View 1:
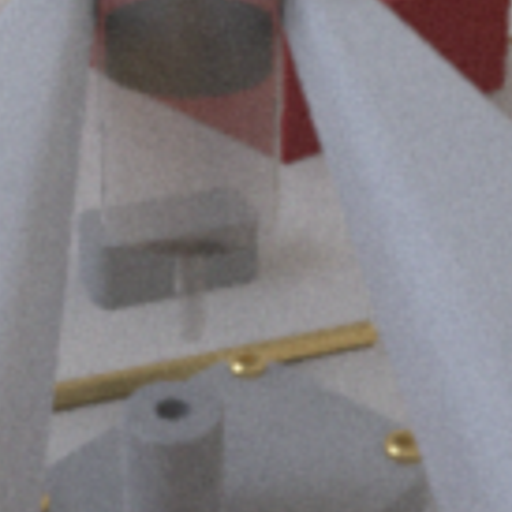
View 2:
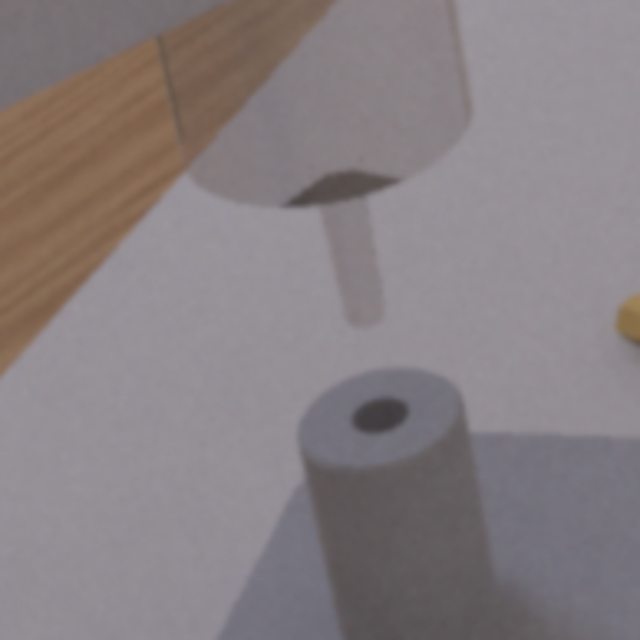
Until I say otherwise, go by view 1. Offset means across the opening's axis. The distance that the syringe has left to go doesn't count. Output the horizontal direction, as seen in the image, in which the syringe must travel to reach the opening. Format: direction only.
left
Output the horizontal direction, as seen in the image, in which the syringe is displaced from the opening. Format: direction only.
right
